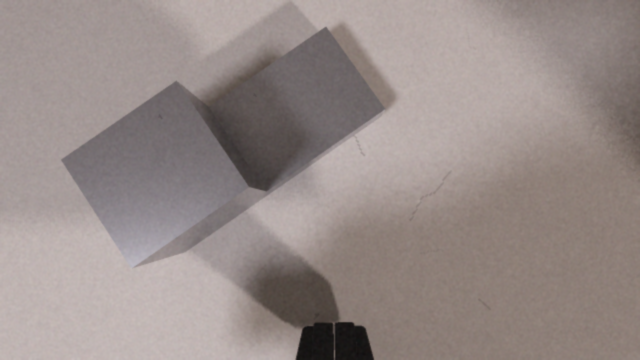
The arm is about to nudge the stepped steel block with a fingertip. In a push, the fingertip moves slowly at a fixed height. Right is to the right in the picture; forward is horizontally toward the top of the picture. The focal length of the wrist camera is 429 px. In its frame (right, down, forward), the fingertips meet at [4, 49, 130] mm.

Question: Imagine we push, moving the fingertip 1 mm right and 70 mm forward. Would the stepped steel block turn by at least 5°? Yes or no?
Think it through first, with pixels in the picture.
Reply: The push goes from [334, 340] to [338, 112].
In the picture, it goes mostly up.
The center of mass is at [214, 159]. Projected to the push's height, it's at [221, 162].
The push's line passes right of the center of mass.
Pushing up, right of the center of mass, turns it counterclockwise.
Answer: Yes
